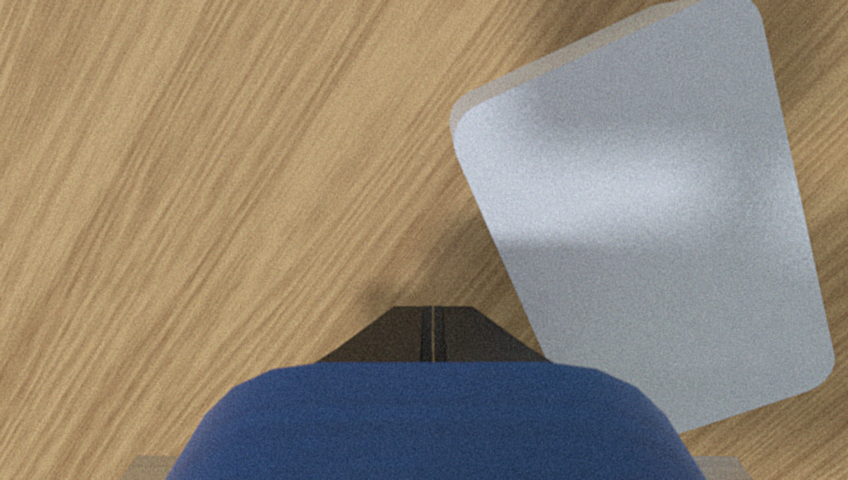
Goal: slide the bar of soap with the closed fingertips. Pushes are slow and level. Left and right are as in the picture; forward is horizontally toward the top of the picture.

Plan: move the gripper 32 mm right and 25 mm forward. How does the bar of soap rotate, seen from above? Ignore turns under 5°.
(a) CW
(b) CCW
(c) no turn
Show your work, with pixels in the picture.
The push goes from (433, 330) to (581, 233).
In the picture, it goes mostly right.
The center of mass is at (634, 239). Projected to the push's height, it's at (643, 248).
The push's line passes above the center of mass.
Pushing right, above the center of mass, turns it clockwise.
Answer: a

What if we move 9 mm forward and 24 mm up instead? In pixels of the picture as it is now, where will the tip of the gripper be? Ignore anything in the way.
(433, 353)

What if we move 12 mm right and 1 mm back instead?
(484, 334)

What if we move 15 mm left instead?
(369, 330)

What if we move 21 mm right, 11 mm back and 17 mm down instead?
(508, 334)

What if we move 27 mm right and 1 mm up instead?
(550, 334)
